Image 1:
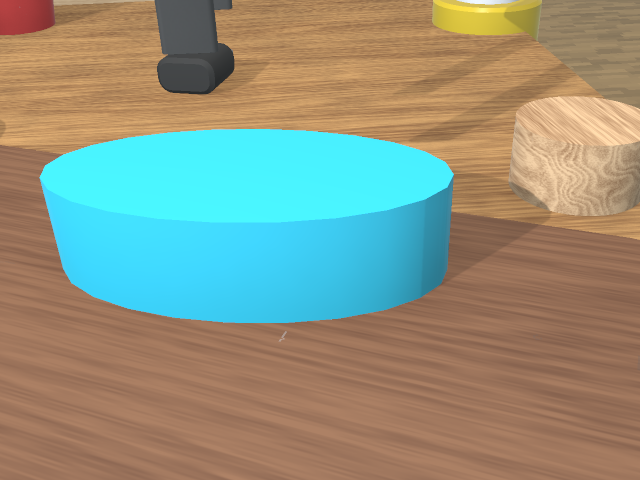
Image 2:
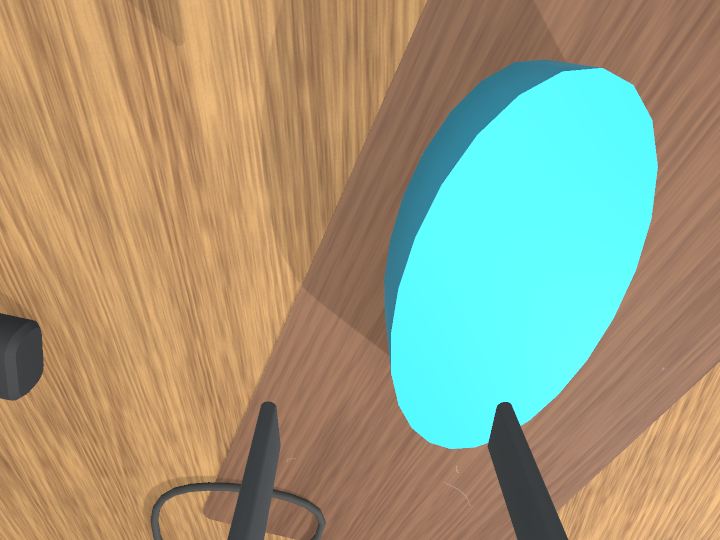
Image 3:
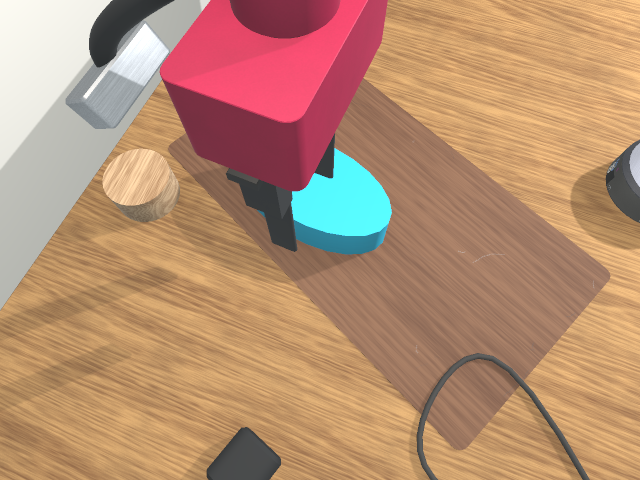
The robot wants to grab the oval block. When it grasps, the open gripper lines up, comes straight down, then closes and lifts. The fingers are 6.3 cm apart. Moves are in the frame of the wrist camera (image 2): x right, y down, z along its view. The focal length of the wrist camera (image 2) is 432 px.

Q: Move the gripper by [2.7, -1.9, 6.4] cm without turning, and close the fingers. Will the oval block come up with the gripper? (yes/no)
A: no

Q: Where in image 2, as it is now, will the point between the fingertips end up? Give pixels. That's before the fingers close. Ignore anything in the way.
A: [438, 331]

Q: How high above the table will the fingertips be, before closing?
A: 1.9 cm

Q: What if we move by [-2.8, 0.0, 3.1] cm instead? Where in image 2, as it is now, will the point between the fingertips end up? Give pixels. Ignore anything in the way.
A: [304, 396]

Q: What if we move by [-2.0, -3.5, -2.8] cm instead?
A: [306, 320]

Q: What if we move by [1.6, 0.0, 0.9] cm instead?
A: [434, 416]
